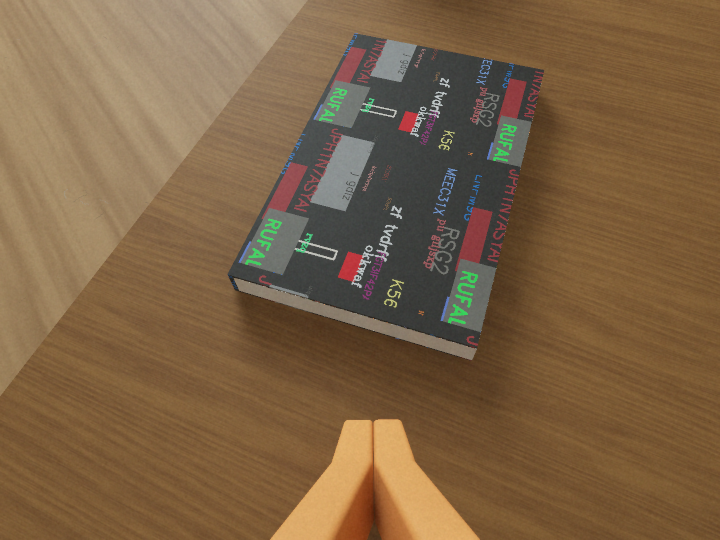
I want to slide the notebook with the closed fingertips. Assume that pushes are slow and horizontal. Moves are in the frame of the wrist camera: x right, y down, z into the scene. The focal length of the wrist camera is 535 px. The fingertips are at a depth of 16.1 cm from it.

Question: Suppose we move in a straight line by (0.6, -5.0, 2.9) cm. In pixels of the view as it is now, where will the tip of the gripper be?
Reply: (388, 281)

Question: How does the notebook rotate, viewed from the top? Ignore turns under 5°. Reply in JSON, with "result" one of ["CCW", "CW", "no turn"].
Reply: {"result": "no turn"}

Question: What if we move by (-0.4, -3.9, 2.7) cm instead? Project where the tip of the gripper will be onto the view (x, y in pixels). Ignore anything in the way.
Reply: (359, 311)
